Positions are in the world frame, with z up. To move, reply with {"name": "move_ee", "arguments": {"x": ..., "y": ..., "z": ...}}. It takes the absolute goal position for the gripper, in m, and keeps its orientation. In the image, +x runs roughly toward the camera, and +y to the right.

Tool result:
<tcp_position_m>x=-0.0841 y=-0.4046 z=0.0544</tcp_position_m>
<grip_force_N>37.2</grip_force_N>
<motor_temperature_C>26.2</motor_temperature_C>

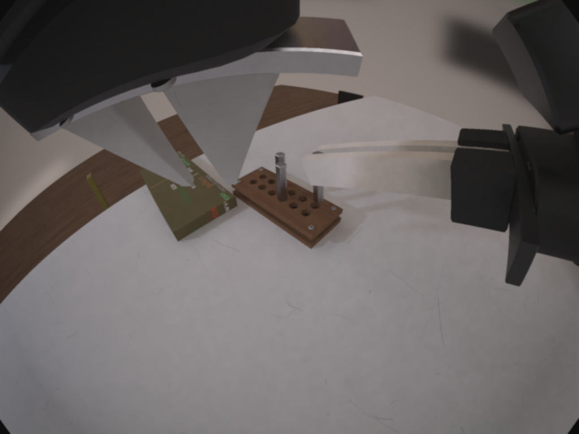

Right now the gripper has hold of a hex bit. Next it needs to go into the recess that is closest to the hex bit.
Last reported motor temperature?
26.2 C

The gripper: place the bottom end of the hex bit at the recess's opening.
{"name": "move_ee", "arguments": {"x": -0.0860, "y": -0.4069, "z": 0.0478}}
